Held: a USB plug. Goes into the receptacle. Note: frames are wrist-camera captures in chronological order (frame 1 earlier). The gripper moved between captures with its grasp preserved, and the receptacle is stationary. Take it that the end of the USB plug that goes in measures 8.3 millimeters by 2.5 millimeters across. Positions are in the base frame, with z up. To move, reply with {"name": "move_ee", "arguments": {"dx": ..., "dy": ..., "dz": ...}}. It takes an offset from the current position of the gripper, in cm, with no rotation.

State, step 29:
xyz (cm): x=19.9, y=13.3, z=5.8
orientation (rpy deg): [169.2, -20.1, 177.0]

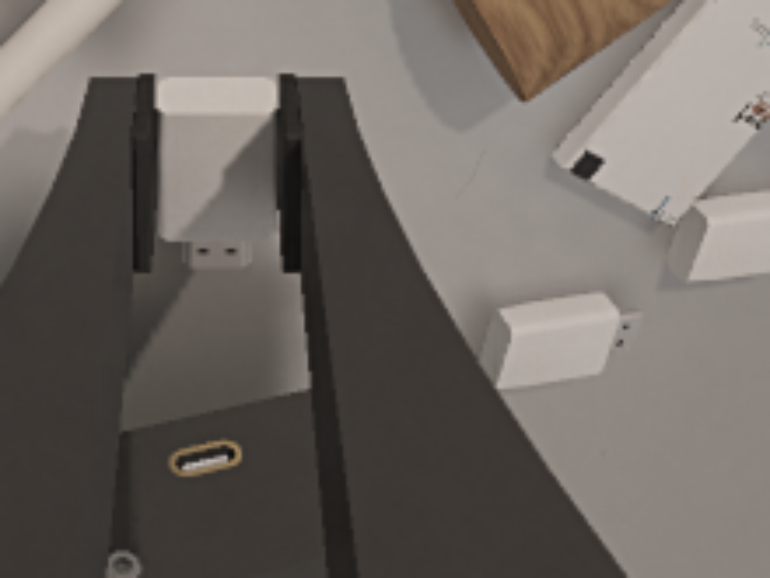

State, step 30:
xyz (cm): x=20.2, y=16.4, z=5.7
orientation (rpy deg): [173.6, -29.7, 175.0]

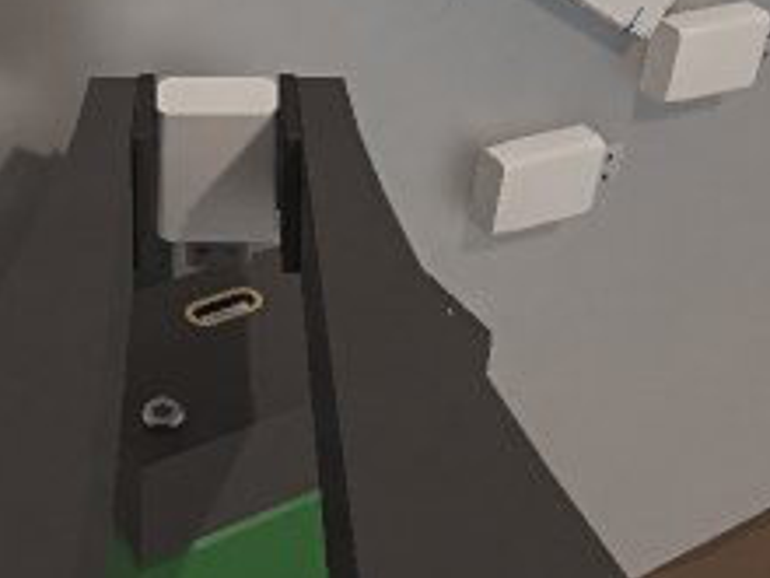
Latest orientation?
[173.6, -29.7, 175.0]

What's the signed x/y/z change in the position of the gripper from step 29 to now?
x=0.3, y=3.1, z=-0.1

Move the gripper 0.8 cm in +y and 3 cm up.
{"name": "move_ee", "arguments": {"dx": 0.0, "dy": 0.8, "dz": 3.0}}
